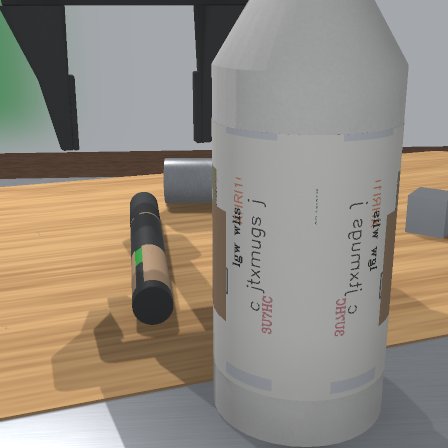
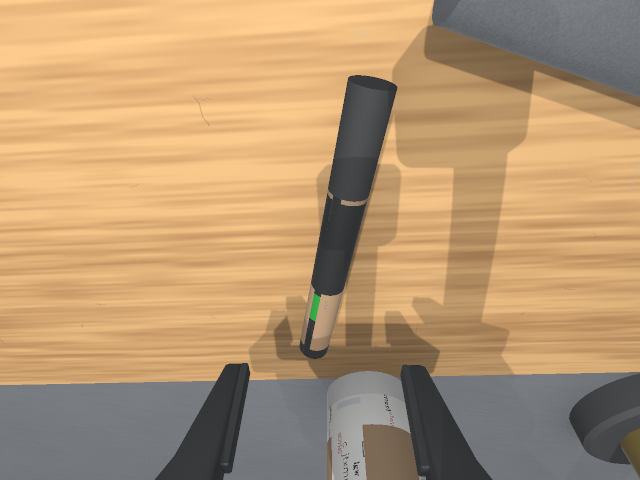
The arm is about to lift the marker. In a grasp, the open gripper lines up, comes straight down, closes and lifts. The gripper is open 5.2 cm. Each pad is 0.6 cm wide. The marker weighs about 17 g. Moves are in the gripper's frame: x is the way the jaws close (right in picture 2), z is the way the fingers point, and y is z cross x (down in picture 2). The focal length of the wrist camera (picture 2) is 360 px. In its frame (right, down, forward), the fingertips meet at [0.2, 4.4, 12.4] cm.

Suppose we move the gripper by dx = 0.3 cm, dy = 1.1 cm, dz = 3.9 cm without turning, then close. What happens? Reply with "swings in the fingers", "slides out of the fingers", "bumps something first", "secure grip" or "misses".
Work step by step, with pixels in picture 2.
Open fingertips: [274, 305] and [390, 306]
Their height above the table: 2.1 cm
Way in: clear.
Between the pads: nothing. They close 0.5 cm short of it.
Answer: misses

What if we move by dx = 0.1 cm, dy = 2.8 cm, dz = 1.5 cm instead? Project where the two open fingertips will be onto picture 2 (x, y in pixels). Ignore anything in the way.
[265, 373] and [388, 375]

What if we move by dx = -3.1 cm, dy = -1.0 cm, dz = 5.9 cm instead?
[200, 239] and [313, 239]

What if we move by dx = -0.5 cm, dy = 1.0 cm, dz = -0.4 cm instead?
[236, 395] and [384, 396]

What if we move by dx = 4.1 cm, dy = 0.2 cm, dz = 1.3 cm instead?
[366, 339] and [506, 340]

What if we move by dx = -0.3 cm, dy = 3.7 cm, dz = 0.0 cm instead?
[253, 419] and [381, 421]

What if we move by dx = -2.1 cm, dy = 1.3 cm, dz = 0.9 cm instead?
[203, 367] and [338, 368]

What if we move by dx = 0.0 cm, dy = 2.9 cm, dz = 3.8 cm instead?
[270, 332] and [380, 333]
